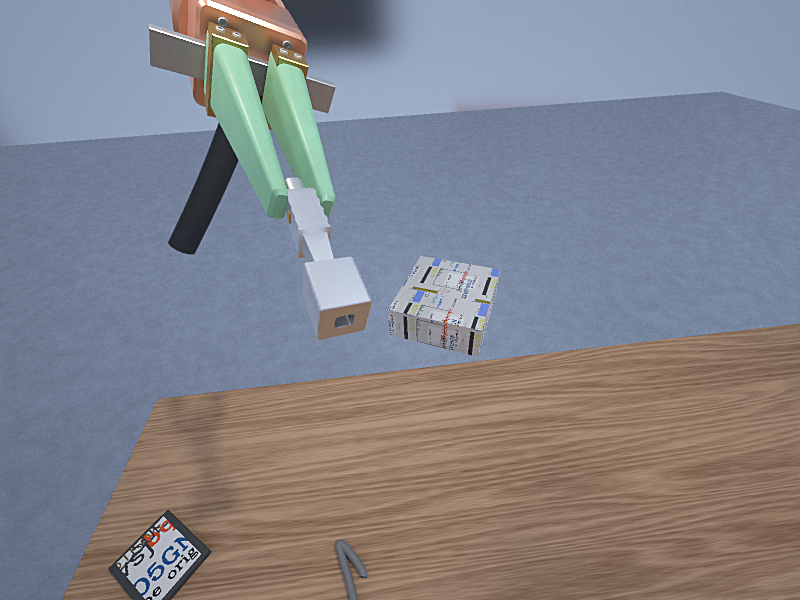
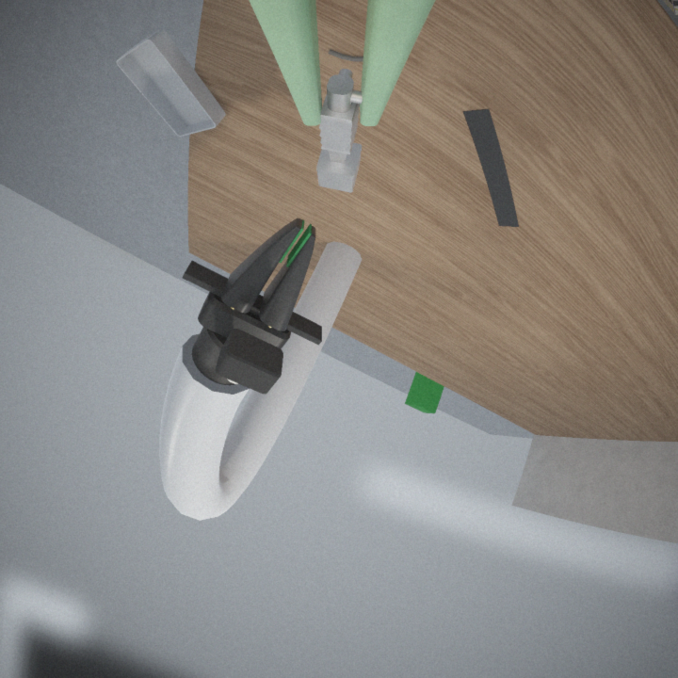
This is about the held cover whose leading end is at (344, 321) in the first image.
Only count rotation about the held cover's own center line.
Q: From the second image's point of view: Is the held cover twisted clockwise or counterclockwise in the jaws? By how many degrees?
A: clockwise, 12.6°
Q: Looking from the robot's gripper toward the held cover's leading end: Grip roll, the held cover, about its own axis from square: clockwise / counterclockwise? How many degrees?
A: clockwise, 12.6°
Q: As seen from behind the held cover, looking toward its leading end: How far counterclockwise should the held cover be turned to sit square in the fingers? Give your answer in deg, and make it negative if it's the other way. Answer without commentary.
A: +12.6
